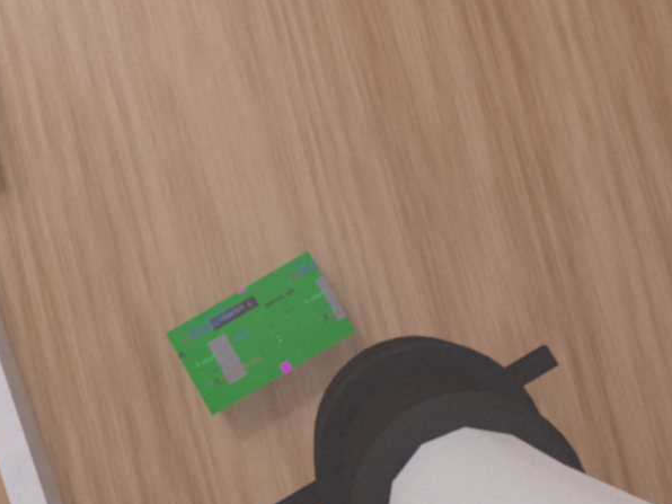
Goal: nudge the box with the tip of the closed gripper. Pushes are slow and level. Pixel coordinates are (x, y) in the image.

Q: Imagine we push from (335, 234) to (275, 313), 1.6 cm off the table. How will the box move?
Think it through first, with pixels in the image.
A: In the image, it goes mostly down.
The center of mass is at (262, 331).
The push's line passes through the center of mass.
Pushing down, through the center of mass, slides it with almost no turn.
Answer: It slides along with almost no turn.
